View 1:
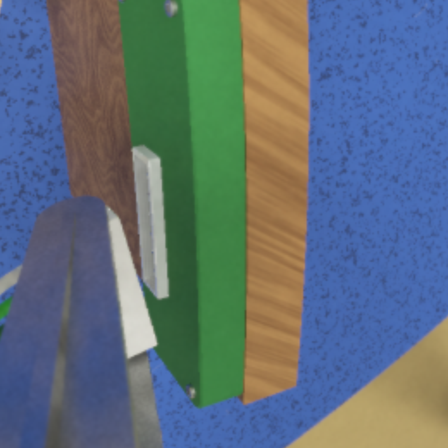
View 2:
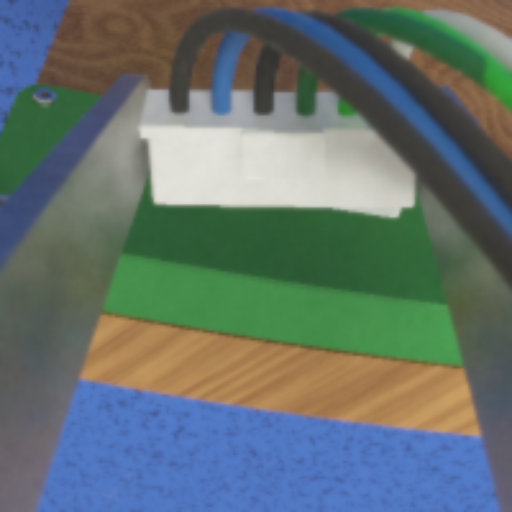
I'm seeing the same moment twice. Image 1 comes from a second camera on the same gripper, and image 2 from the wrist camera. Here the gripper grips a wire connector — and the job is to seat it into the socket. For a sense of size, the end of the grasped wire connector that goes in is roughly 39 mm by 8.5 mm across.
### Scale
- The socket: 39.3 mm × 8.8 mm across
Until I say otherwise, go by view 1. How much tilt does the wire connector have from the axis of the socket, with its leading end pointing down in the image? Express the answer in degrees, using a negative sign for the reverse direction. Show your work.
Leading end at [133, 277]
10 mm back along its center line: [97, 294]
If it were straight, that would be at [95, 287]
The difference has a component of 6.8 px down in the image
At about 4.09 px/mm, that's 6.8 / 4.09 = 1.7 mm
Its rear end leans asin(1.7 / 10) = 10° that way, so its leading end points up in the image
So: -10
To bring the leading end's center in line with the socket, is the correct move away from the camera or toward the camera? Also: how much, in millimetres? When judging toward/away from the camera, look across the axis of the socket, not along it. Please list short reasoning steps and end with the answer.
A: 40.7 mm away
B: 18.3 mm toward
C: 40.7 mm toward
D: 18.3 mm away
View 1: leading end at [133, 277], socket at [145, 225]
View 2: leading end at [284, 189], socket at [283, 162]
Let g be the gap along the axis, d the offset away from view 1's camera, and s the offset downward in view 1
s ≈ 12.5 mm
In view 1 it looks 5.9 mm out along the axis: 0.95 g + 0.31 d - 0.01 s = 5.9
In view 2 it looks 1.0 mm across the axis (right is positive): -0.6 d - 0.8 s = 1.0
Solving: g = 12.3 mm, d = -18.3 mm
So: D
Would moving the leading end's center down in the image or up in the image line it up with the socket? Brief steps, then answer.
Leading end at [133, 277], socket at [145, 225]
Gap along the axis ≈ 12.4 mm
Pushed straight in, it lands at [179, 265]
Its miss has a component of 47.2 px down in the image
Scale that way ≈ 3.79 px/mm
Offset = 47.2 / 3.79 = 12.5 mm
So: up
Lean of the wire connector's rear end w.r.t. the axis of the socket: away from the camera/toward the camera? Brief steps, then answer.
If it were straight, the wire connector would be seen about 74° from end-on
It's seen about 79° from end-on
Its rear end leans 79 - 74 = 5° away from the camera, so its leading end points toward the camera
So: away
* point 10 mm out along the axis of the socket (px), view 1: [111, 233]
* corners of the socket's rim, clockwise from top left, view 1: [134, 154], [146, 164], [155, 293], [144, 278]
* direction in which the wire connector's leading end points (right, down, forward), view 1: [0.91, -0.39, 0.13]
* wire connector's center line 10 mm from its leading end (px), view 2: [284, 137]
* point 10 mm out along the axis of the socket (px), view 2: [295, 117]
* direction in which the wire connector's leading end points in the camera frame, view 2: [-0.01, 0.85, 0.53]
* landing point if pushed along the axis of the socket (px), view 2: [269, 247]
